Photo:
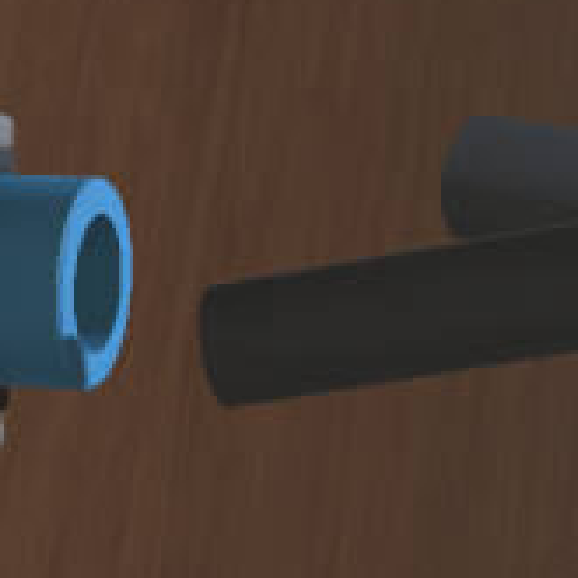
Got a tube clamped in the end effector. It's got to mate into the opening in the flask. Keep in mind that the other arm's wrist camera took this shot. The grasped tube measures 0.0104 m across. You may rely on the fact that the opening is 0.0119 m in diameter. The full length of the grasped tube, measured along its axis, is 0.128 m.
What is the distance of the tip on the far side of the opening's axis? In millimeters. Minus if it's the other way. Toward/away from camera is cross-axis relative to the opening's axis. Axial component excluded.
-1.6
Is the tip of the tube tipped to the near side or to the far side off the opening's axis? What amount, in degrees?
3 deg to the far side
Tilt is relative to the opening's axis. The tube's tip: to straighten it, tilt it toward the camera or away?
Toward, by 3°.
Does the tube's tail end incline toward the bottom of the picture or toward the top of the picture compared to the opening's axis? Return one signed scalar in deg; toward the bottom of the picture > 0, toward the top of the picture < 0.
-12
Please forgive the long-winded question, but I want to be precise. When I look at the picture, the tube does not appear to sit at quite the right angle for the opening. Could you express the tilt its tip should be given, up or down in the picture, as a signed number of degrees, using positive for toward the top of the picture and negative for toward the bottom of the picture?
+12°
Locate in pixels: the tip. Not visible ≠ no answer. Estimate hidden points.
(220, 346)
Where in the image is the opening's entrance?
(98, 283)
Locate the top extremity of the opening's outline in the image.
(103, 213)
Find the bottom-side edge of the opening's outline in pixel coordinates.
(93, 354)
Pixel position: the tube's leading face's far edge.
(240, 345)
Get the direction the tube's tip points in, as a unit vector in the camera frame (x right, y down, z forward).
[-0.97, 0.17, 0.15]
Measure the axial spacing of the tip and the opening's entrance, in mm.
11.3
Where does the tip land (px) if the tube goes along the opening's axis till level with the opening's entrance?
(88, 340)
